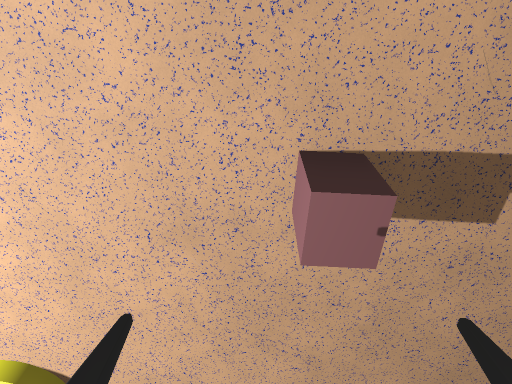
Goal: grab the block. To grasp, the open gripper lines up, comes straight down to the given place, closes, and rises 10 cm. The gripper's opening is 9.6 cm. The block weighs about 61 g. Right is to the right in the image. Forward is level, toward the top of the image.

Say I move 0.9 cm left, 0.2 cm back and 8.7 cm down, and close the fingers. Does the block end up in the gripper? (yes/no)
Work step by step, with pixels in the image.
Open fingertips: [174, 188] and [350, 190]
Their height above the table: 1.1 cm
Way in: a finger hits the block at [371, 232].
Answer: no
